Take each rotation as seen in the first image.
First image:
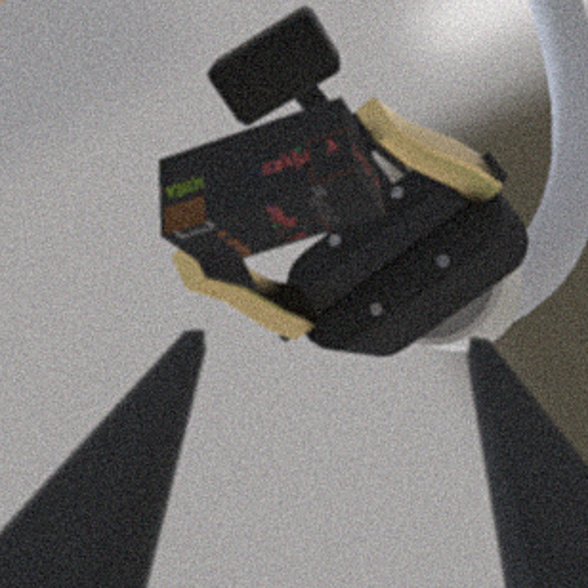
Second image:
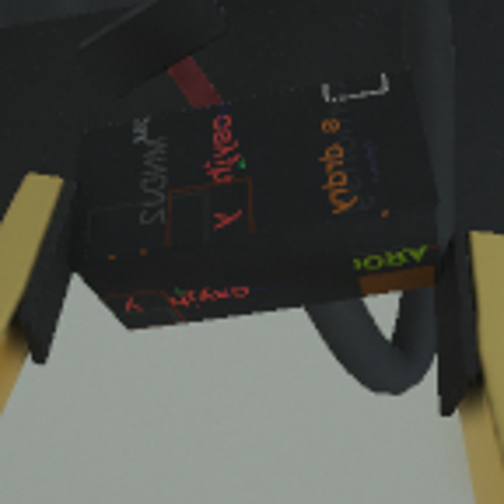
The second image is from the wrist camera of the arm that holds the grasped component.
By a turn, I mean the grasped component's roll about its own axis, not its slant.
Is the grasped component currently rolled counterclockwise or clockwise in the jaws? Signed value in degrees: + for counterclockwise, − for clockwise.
-17
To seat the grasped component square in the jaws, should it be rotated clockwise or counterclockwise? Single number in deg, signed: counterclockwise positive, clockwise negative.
17
